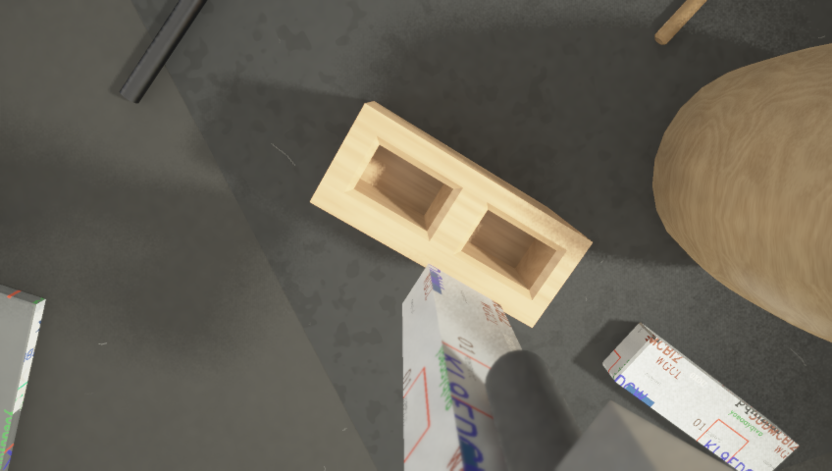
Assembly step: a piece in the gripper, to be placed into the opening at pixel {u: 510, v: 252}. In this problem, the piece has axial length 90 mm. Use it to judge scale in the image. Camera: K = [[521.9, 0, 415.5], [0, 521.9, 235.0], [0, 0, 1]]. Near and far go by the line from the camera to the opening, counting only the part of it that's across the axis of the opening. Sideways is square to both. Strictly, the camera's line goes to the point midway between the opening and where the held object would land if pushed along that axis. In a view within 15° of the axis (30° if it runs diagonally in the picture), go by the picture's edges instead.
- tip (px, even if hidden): (451, 303)
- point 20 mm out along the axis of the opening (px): (524, 273)
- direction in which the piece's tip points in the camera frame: [-0.03, -0.26, 0.96]
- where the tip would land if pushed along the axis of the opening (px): (447, 287)

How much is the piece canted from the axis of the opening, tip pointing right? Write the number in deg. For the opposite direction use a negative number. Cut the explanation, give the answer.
0

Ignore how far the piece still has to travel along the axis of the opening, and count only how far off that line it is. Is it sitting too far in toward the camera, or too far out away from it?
Too far out away from it

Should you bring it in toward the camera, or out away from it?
In toward the camera

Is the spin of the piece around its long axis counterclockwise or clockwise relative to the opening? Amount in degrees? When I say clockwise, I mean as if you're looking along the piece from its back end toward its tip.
0°
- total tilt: 0°
